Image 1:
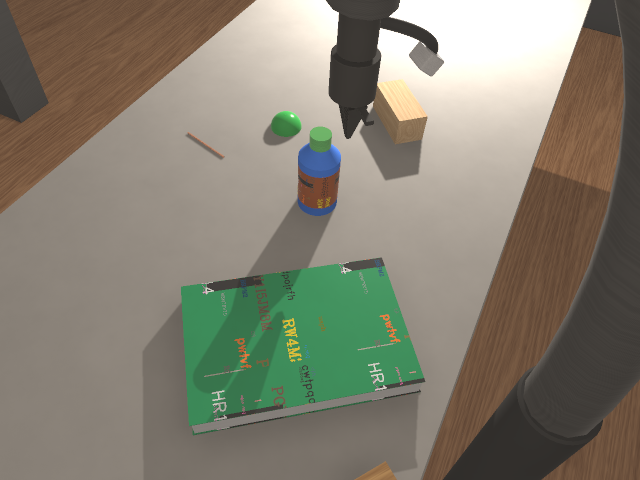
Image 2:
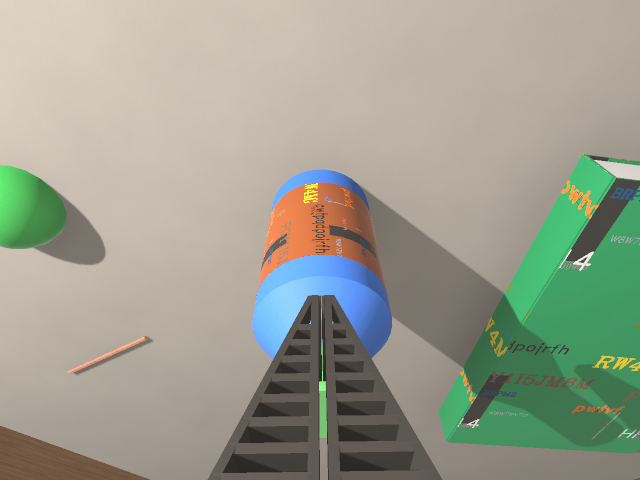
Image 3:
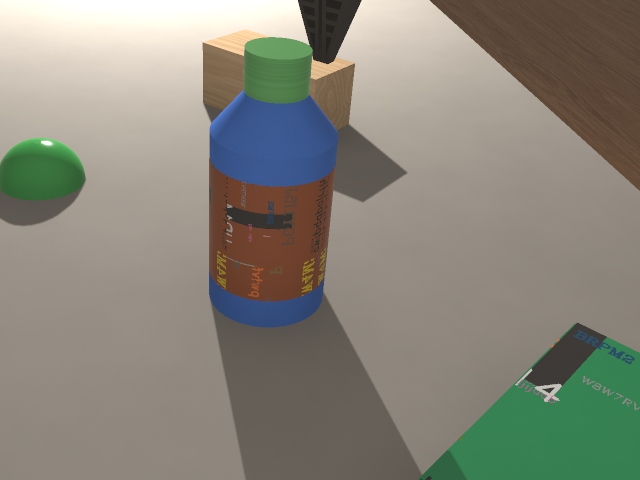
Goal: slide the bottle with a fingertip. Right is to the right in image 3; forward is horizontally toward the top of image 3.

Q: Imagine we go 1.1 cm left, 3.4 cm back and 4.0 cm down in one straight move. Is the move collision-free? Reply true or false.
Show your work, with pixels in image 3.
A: Path of the gripper's tip: (323, 60) to (291, 170)
Height above the table: 10.9 cm to 6.9 cm
After 2.1 cm, a finger hits the bottle at (303, 102).
Answer: false
